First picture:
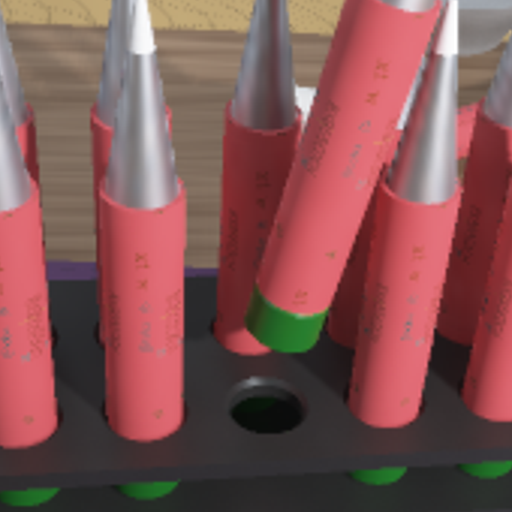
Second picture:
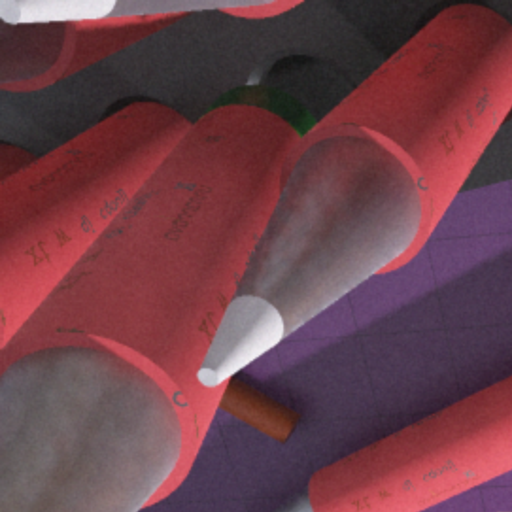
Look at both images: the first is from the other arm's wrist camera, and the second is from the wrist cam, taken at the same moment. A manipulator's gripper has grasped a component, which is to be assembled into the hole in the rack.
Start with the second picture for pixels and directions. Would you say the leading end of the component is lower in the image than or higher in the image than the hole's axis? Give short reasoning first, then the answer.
Leading end at (264, 143), hole at (306, 113)
Gap along the axis ≈ 21.4 mm
Pushed straight in, it lands at (313, 102)
Its miss has a component of 11.0 px toward the top of the picture
Scale that way ≈ 6.27 px/mm
Offset = 11.0 / 6.27 = 1.8 mm
So: Higher

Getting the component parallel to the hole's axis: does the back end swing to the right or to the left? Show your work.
Leading end at (264, 143)
50 mm back along its center line: (181, 277)
If it were straight, that would be at (93, 288)
The difference has a component of 86.6 px to the right
At about 8.9 px/mm, that's 86.6 / 8.9 = 9.7 mm
Its back end leans asin(9.7 / 50) = 11° that way, so its leading end points to the left
So: Left

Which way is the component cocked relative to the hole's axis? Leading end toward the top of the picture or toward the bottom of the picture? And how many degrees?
2 deg down
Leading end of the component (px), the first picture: (279, 330)
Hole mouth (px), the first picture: (266, 405)
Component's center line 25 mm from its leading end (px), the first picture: (310, 241)
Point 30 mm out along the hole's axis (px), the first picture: (274, 304)
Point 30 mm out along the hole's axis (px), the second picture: (234, 174)
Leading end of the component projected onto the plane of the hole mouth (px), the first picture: (273, 401)

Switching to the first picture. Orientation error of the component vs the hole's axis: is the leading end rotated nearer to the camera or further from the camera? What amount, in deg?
1 deg nearer

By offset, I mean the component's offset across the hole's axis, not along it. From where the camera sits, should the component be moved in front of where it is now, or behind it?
in front

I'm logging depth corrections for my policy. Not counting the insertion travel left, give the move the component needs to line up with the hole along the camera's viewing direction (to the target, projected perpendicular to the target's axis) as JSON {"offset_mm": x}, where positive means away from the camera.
{"offset_mm": -1.6}
